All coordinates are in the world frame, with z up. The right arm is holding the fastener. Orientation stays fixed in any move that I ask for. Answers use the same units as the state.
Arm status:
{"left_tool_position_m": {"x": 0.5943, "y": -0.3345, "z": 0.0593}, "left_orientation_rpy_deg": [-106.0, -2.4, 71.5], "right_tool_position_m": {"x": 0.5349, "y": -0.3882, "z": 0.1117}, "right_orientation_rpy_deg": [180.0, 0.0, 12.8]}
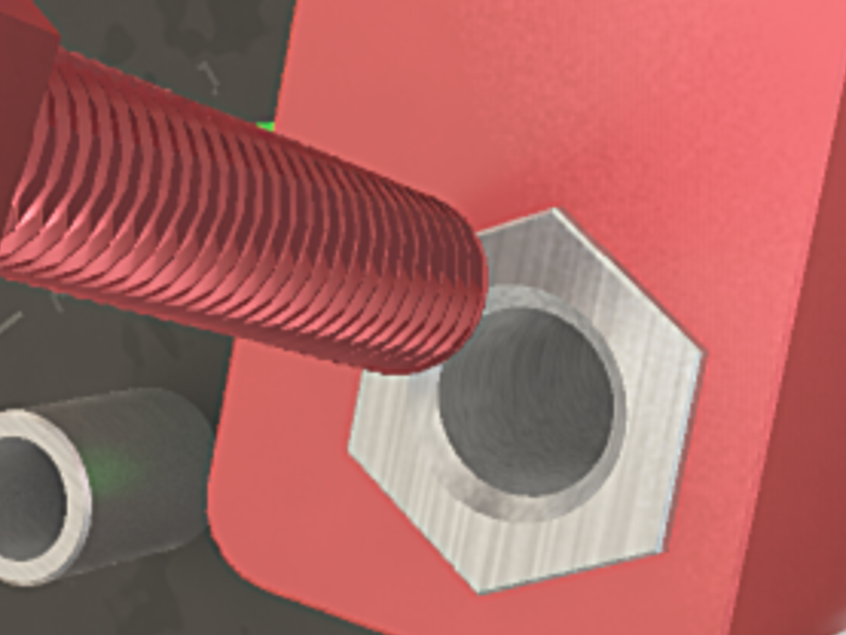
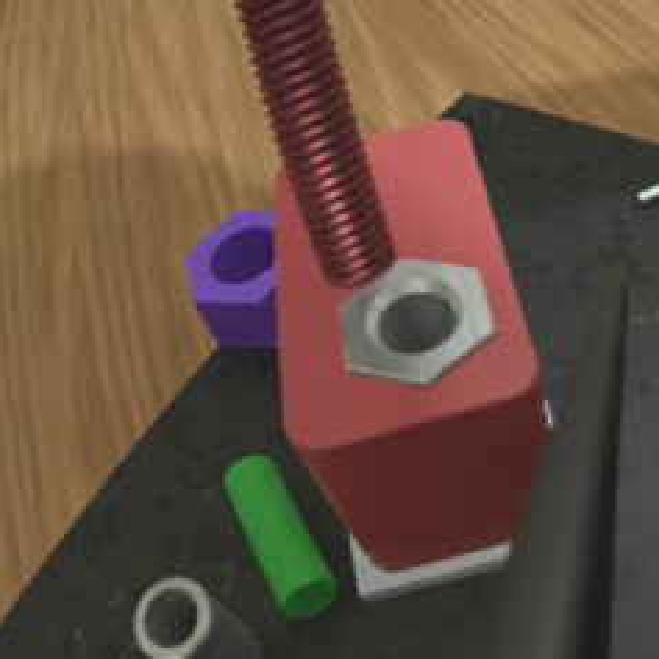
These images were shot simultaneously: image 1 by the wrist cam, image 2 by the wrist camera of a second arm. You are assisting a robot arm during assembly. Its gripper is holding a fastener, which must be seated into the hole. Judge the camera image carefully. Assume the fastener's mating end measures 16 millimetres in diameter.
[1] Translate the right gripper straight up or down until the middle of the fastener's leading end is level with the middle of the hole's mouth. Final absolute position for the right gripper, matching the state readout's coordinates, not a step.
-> {"x": 0.5349, "y": -0.3882, "z": 0.1036}

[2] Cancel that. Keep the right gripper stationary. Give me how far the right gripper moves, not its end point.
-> {"x": 0.0000, "y": 0.0000, "z": 0.0000}

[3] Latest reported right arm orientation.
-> [180.0, 0.0, 12.8]
